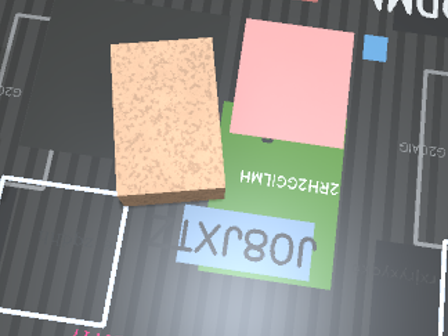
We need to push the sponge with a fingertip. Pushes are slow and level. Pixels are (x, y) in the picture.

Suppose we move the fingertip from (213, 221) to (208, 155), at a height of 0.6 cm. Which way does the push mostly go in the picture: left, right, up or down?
up

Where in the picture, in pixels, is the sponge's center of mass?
(168, 122)

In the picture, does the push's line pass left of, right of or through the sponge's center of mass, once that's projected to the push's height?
Right of it

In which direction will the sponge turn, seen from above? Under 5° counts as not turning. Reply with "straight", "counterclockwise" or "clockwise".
counterclockwise
